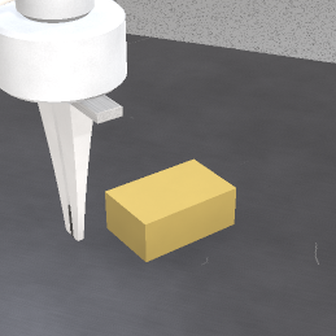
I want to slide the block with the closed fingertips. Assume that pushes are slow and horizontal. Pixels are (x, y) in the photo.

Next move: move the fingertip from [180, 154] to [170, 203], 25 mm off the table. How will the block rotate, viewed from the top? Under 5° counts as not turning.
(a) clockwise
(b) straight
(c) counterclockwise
a
